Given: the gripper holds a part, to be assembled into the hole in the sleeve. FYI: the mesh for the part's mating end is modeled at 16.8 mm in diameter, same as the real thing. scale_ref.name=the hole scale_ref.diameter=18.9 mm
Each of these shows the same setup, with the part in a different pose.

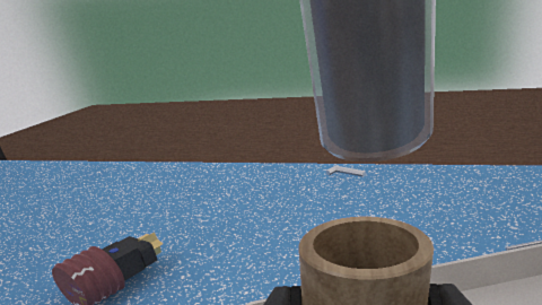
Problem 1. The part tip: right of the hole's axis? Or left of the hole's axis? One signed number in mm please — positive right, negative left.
1.2
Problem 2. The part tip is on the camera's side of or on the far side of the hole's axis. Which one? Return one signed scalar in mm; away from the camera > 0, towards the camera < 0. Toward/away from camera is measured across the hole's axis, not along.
-2.3

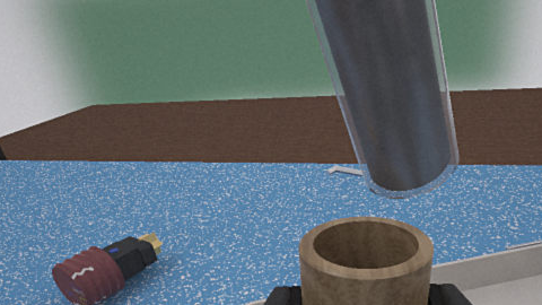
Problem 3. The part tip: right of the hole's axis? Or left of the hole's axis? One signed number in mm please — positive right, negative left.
7.5
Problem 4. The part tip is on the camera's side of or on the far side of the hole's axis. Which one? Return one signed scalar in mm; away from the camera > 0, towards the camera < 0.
8.4

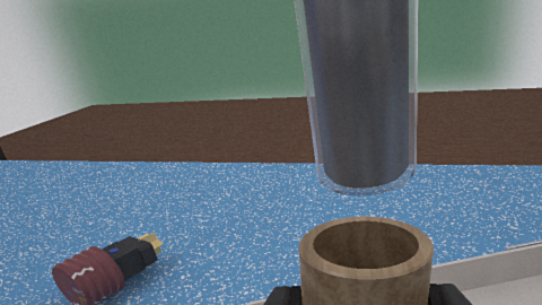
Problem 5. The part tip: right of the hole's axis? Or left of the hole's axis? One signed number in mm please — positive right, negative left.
-0.1
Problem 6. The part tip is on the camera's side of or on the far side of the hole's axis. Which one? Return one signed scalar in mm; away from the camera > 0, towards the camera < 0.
3.6

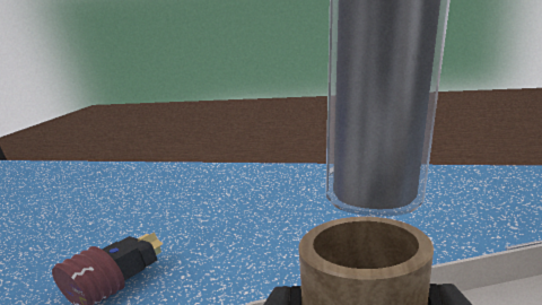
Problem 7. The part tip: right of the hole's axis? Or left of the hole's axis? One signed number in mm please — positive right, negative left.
1.3
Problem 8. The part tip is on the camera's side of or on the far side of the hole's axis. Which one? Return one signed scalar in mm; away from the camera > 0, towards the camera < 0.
1.5

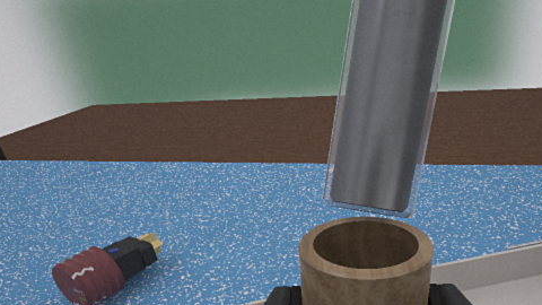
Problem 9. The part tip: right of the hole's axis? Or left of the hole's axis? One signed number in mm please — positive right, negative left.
0.0
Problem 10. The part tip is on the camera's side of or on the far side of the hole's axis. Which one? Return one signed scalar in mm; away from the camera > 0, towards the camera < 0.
4.8

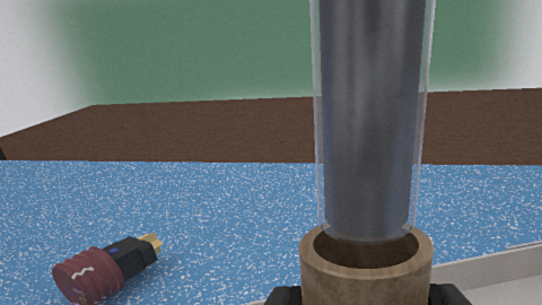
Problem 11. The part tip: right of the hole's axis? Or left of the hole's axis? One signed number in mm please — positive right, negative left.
0.0
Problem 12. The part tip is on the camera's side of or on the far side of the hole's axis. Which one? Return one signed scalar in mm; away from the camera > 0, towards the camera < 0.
0.0

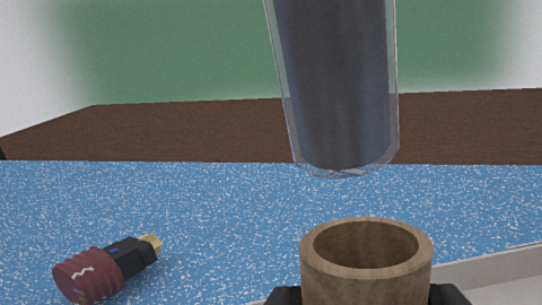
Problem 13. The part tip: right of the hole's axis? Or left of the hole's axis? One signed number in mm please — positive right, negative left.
-3.4
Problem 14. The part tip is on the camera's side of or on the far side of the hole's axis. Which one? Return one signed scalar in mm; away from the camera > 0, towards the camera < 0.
-0.4

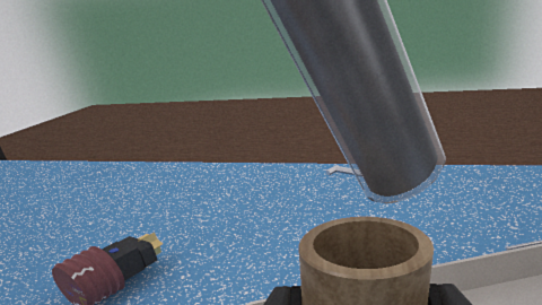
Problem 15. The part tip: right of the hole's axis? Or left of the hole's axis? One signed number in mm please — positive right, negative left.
6.7
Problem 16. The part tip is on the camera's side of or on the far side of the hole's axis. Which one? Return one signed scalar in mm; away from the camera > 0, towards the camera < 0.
15.4
